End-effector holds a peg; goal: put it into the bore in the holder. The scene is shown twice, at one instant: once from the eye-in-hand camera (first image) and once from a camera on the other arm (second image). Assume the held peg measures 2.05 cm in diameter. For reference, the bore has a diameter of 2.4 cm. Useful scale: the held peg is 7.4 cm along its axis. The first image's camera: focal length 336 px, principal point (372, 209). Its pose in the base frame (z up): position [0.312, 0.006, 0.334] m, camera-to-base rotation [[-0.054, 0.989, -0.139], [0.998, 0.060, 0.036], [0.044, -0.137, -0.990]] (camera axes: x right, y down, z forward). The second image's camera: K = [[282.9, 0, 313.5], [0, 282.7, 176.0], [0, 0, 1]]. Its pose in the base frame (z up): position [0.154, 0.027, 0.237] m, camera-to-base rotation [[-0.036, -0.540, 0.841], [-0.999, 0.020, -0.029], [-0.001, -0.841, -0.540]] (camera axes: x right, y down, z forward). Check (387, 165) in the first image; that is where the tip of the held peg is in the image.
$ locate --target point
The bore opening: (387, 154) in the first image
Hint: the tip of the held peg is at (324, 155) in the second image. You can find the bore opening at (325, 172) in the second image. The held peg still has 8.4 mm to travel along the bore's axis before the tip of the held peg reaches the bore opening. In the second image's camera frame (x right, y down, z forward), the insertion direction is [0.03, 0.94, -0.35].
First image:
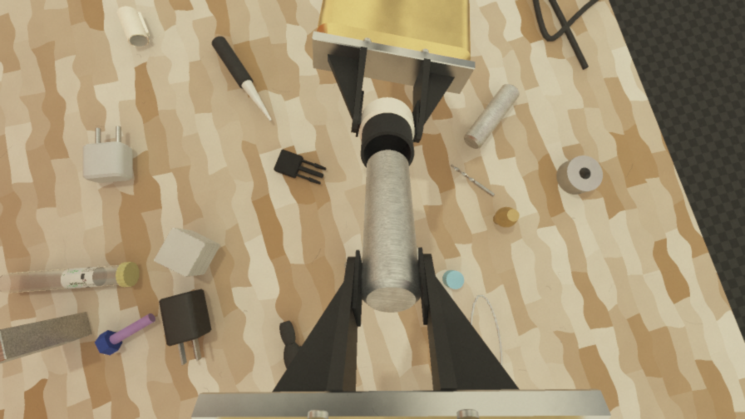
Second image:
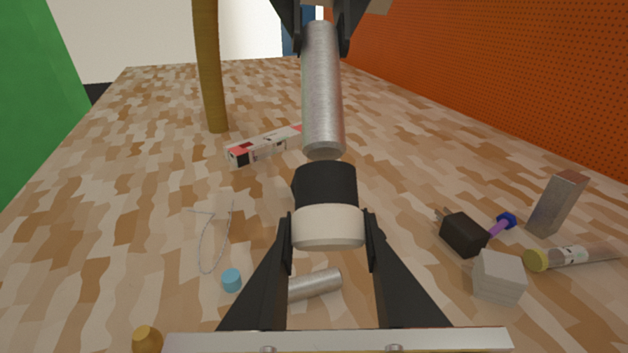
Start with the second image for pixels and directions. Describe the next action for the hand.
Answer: It's lined up and straight, so slide it straight in.
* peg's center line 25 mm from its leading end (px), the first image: (388, 200)
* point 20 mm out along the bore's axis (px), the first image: (387, 180)
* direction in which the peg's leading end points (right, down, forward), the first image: [0.02, -0.71, 0.71]
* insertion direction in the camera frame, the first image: [0.02, -0.71, 0.71]
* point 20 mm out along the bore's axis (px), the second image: (323, 132)
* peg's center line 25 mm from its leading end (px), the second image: (322, 108)
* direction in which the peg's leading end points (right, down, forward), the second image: [0.03, 0.94, -0.35]
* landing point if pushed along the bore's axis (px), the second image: (325, 172)
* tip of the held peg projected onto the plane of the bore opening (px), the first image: (387, 154)
